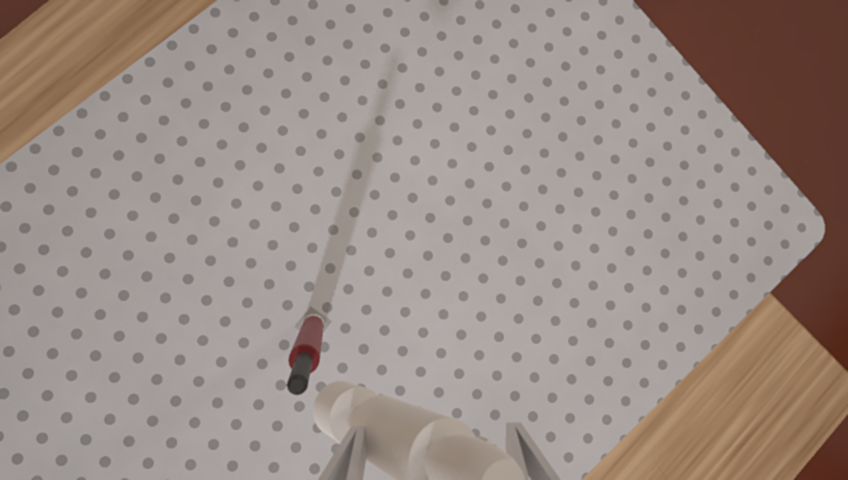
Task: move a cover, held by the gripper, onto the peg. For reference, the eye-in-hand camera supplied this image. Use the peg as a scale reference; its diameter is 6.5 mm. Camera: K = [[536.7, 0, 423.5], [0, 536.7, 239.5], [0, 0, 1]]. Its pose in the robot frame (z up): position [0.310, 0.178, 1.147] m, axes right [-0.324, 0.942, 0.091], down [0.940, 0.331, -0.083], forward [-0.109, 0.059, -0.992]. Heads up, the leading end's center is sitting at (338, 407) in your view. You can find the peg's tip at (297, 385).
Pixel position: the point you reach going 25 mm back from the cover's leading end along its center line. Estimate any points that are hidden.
(374, 425)
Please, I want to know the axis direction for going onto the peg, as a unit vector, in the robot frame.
[-0.03, -0.09, -1.00]
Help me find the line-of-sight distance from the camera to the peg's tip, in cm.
17.3 cm
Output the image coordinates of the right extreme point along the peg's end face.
(303, 385)
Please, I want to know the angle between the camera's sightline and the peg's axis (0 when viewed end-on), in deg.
13.8
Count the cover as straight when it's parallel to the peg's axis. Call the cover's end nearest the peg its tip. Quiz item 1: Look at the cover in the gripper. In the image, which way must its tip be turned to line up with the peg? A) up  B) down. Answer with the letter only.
A
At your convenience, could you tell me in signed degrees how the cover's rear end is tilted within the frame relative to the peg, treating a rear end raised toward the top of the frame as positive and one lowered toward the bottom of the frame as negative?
+5.7°
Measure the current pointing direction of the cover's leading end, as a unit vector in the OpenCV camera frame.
[-0.45, 0.12, 0.88]
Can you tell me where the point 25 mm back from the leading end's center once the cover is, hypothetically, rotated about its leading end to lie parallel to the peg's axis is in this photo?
(340, 440)
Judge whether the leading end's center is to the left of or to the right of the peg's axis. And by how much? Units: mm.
12.2 mm right
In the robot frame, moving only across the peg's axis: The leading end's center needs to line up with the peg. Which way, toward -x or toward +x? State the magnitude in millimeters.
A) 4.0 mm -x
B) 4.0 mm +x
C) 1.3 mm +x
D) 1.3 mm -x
B
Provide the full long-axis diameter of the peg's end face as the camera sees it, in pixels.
13
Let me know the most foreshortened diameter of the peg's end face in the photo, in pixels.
13
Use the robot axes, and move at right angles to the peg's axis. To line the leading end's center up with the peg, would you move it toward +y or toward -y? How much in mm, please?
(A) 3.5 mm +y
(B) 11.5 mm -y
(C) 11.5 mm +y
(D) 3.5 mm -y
B
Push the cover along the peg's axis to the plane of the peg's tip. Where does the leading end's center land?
(337, 384)
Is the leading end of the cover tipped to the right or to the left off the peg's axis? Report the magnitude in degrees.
17.3° left
